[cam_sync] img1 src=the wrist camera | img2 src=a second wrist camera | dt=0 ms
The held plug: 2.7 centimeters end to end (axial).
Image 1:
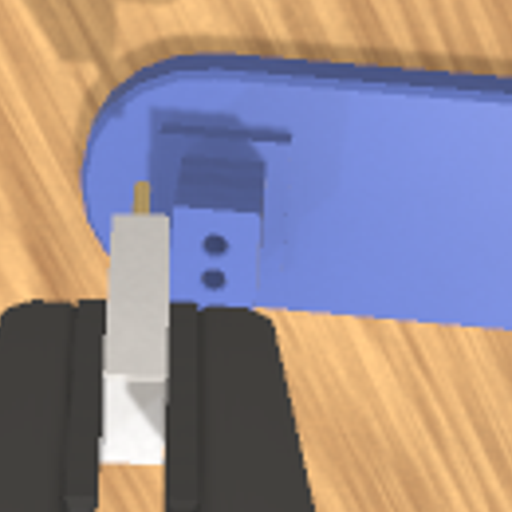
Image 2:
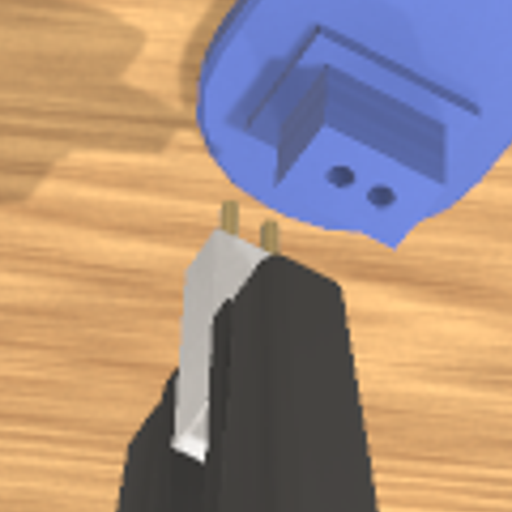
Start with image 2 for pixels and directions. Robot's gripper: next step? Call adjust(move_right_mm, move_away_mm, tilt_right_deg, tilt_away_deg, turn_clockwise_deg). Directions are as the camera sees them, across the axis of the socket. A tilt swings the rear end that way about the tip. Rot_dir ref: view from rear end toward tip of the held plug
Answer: adjust(8.1, -2.6, -2, 5, 0)
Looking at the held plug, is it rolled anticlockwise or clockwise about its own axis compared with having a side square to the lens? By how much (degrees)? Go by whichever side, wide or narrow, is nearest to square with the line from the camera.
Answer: 29° clockwise
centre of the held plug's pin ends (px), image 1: (141, 205)
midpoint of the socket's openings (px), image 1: (214, 263)
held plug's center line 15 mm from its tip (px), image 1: (137, 319)
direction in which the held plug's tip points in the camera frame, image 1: [0.00, -0.45, 0.89]
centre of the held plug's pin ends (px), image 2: (250, 217)
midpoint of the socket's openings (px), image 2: (360, 188)
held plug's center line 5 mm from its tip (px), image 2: (249, 256)
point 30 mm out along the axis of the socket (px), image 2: (350, 481)
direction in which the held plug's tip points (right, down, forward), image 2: [0.00, -0.45, 0.89]
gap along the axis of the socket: 1 mm
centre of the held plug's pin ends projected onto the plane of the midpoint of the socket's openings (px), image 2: (251, 208)
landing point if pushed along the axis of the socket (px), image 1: (143, 197)
